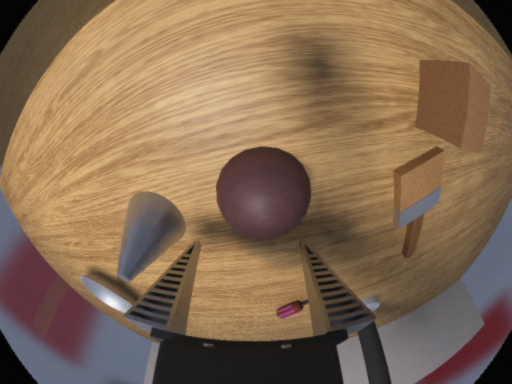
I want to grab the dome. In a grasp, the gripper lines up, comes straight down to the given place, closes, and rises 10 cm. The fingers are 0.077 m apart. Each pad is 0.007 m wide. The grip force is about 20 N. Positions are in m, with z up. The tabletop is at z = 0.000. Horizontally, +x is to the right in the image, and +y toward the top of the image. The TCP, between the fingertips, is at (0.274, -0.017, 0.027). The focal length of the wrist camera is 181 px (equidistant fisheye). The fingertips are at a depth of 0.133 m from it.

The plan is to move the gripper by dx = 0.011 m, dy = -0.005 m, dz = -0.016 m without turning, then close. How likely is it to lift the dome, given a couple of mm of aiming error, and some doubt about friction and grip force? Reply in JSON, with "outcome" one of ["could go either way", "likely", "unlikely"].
{"outcome": "unlikely"}

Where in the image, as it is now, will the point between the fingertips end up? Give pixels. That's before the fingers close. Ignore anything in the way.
(263, 235)
